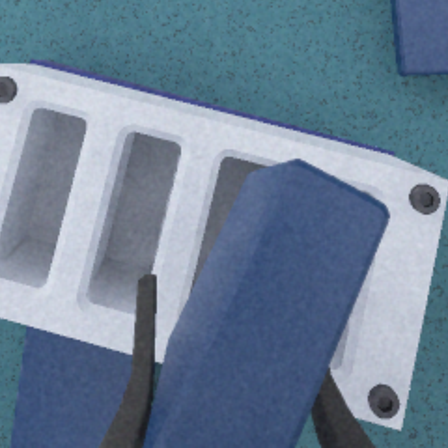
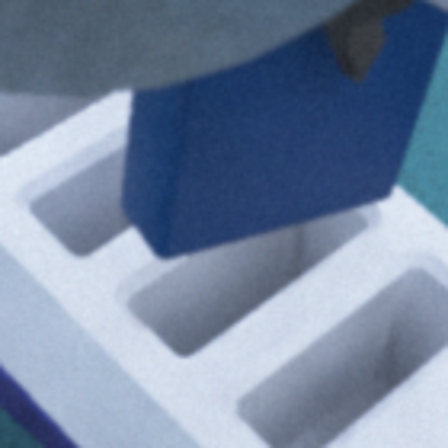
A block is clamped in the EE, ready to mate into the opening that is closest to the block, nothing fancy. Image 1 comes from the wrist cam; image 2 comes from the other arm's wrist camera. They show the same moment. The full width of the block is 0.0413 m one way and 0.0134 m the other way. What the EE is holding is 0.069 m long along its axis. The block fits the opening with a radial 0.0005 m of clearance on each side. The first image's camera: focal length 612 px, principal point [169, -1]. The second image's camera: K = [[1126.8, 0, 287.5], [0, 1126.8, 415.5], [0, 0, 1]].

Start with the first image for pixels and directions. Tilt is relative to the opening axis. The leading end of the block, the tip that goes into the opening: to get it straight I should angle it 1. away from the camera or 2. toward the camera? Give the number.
2
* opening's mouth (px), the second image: [253, 254]
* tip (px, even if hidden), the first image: [236, 270]
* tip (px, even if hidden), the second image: [260, 203]

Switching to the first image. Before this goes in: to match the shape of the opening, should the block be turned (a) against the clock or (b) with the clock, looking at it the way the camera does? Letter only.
a

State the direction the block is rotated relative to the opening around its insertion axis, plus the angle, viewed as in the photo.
clockwise, 14°
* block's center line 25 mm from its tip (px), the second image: [293, 59]
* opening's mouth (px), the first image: [231, 250]
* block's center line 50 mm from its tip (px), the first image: [254, 316]
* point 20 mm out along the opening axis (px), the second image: [265, 169]
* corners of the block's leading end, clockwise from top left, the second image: [123, 208], [346, 153], [387, 199], [161, 262]
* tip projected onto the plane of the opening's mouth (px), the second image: [252, 256]
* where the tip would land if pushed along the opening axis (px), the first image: [232, 252]
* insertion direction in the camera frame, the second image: [-0.12, 0.49, 0.87]

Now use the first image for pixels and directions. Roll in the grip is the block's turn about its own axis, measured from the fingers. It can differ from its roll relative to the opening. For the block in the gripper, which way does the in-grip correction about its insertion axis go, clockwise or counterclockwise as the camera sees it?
counterclockwise
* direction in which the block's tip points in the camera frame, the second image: [-0.19, 0.62, 0.76]
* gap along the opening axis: 1.30 cm
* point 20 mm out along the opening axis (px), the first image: [238, 278]

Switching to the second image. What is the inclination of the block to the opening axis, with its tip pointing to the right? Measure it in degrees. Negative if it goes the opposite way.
-3

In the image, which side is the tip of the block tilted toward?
Left
